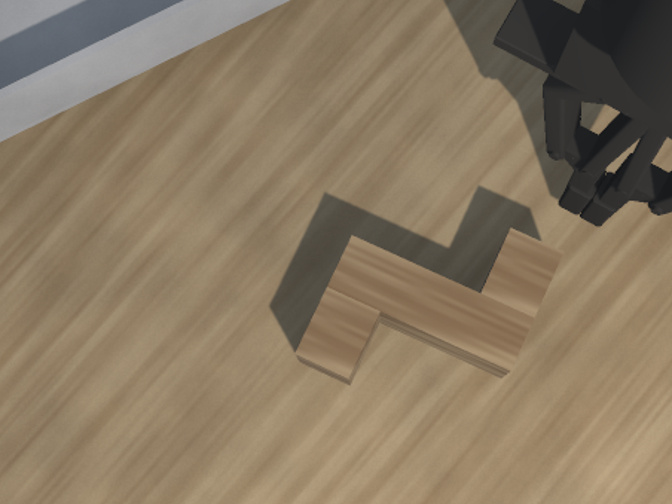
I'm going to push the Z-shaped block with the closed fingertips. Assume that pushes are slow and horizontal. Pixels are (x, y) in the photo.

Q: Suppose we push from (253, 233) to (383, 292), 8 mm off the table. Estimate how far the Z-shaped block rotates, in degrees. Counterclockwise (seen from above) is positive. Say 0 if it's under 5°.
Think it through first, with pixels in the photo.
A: In the photo, it goes mostly right.
The center of mass is at (428, 308).
The push's line passes through the center of mass.
Pushing right, through the center of mass, slides it with almost no turn.
Answer: 0
